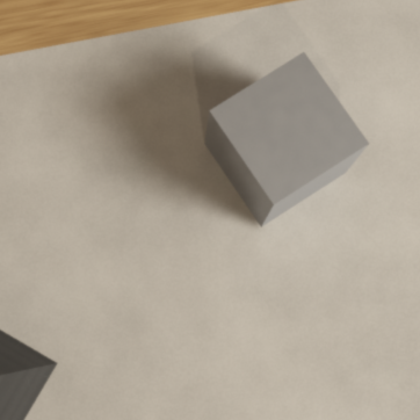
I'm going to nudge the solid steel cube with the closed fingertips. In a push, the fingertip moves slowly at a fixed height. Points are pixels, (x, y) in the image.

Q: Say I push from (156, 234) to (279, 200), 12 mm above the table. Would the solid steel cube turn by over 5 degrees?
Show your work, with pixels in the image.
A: In the image, it goes mostly right.
The center of mass is at (281, 143). Projected to the push's height, it's at (278, 149).
The push's line passes below the center of mass.
Pushing right, below the center of mass, turns it counterclockwise.
Answer: Yes
